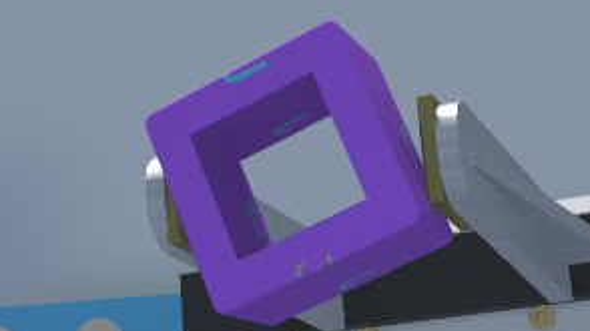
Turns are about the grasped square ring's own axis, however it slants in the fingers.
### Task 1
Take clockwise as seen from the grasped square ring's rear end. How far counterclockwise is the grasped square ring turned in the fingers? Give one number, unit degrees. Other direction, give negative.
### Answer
-17
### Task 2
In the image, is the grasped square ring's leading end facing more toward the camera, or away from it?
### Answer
toward
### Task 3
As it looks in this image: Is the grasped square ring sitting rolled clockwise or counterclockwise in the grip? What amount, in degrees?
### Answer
counterclockwise, 17°
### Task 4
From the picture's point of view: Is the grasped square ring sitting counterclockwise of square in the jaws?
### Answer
yes
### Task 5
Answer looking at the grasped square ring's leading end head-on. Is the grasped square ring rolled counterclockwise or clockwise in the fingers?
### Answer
counterclockwise
